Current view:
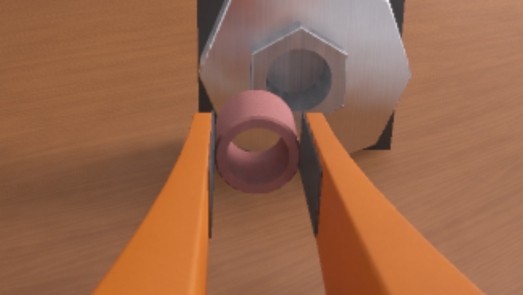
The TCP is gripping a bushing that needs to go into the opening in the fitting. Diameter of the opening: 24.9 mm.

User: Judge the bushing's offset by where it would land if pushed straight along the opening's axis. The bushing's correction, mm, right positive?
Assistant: 18.1 mm

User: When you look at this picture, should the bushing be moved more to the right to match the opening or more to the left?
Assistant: right

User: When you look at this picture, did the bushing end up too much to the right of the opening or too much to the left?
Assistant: left
